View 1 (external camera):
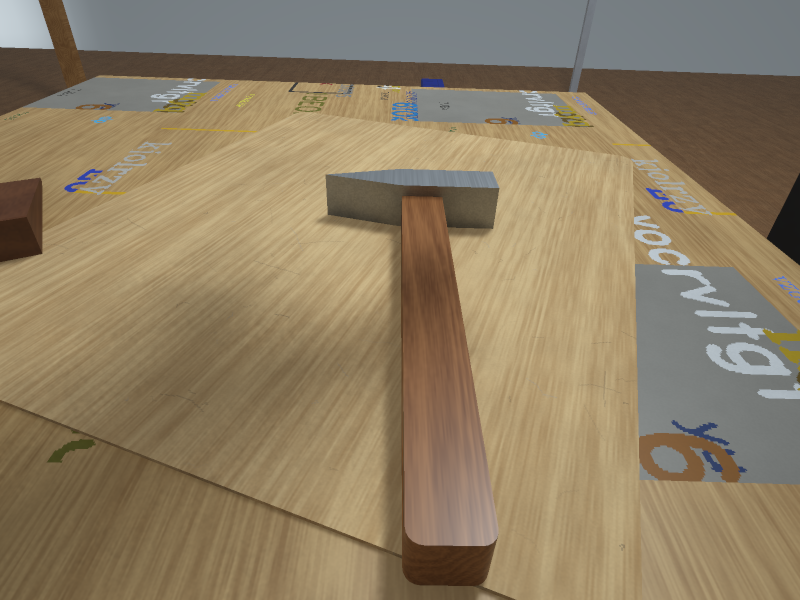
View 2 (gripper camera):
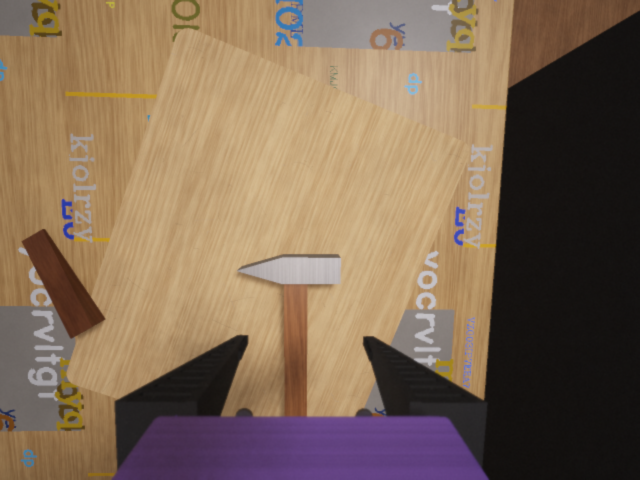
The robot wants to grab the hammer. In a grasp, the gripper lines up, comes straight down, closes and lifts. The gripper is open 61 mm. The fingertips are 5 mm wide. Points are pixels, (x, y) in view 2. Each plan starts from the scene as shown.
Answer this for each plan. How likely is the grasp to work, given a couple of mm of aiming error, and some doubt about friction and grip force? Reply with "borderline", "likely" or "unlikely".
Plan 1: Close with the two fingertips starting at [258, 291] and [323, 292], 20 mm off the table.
borderline
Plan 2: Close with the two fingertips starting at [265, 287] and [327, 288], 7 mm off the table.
likely
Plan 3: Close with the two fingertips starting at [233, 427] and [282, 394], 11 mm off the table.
unlikely
